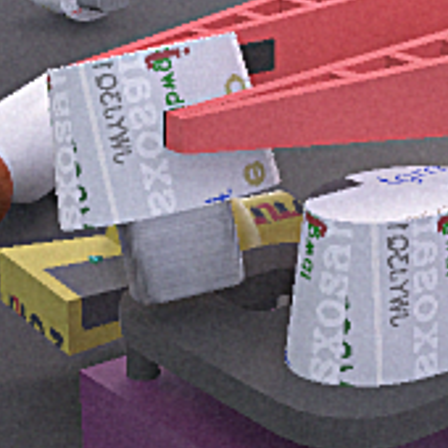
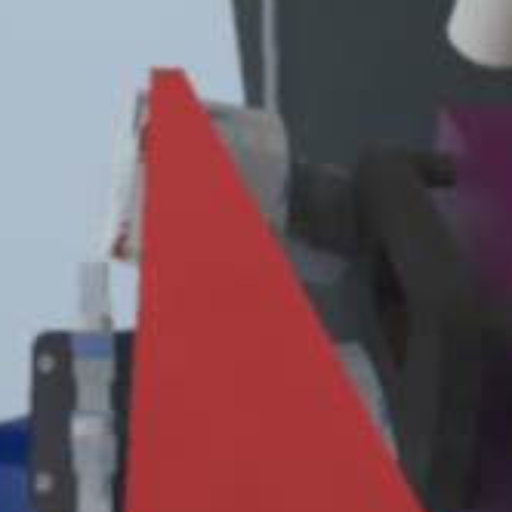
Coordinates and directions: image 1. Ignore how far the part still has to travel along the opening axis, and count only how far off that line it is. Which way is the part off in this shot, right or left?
It's off to the left.
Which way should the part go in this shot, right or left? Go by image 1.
It should go right.
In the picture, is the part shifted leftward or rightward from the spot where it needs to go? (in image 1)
It's shifted leftward.
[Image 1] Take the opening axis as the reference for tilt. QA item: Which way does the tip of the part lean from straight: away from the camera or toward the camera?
The tip leans 13° toward the camera.
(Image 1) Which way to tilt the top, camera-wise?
Toward the camera.
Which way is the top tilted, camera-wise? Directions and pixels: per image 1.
Away from the camera.
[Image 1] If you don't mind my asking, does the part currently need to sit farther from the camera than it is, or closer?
farther
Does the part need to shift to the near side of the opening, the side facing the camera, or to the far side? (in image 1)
far
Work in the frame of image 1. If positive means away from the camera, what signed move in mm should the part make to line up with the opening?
+8.6 mm
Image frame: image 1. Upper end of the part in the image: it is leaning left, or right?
left
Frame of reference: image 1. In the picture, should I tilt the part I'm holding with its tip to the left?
Yes
